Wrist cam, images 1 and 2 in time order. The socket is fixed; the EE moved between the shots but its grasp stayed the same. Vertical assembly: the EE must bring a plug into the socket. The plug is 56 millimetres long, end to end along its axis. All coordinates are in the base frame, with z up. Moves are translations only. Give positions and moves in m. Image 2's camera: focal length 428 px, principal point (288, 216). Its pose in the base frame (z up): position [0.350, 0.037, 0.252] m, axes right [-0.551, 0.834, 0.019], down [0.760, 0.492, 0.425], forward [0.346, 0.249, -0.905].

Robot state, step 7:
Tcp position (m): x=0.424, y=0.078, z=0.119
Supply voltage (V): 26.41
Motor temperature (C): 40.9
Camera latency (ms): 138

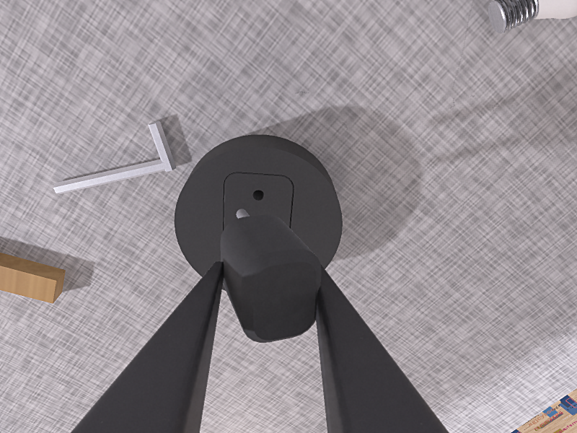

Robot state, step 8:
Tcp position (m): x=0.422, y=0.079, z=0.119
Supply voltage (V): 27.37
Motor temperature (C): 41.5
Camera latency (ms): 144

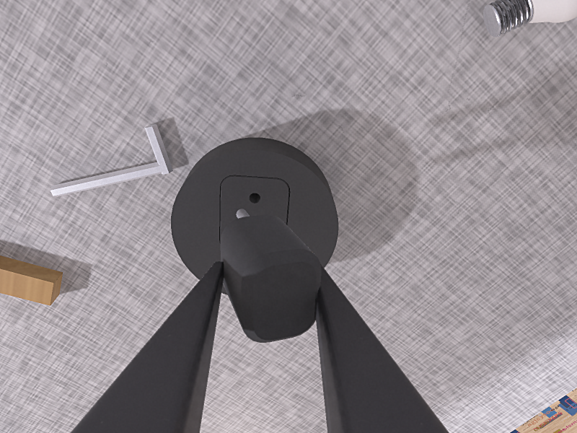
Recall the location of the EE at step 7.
x=0.424, y=0.078, z=0.119
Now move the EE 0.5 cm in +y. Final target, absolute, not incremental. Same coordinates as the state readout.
x=0.422, y=0.084, z=0.119
